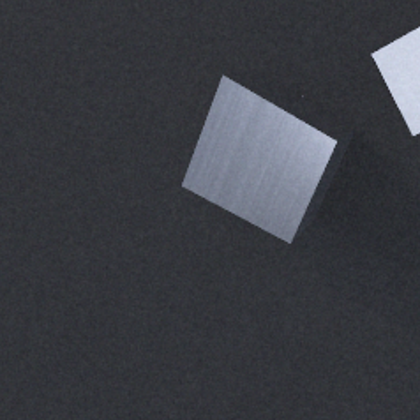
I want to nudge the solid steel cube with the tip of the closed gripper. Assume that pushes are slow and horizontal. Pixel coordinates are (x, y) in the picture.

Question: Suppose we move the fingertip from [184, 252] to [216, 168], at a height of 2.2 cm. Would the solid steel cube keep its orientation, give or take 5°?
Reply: No.
